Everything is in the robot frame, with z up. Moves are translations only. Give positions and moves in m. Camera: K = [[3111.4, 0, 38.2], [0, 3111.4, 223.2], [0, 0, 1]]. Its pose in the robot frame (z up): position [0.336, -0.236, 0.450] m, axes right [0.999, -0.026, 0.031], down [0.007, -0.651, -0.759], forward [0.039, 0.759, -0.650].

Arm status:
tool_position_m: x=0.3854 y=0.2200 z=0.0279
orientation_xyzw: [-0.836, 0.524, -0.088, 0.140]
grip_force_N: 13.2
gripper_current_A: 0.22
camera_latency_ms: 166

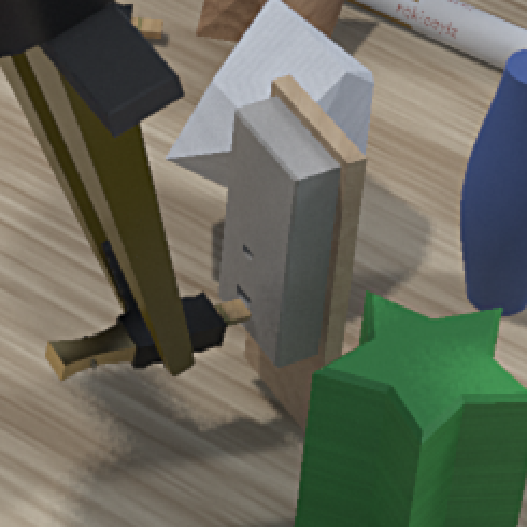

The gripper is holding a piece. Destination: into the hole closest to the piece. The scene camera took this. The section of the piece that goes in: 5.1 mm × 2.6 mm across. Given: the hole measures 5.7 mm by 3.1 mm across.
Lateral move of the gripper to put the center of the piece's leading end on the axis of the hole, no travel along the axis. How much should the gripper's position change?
x=-0.0012 y=0.0024 z=0.0012
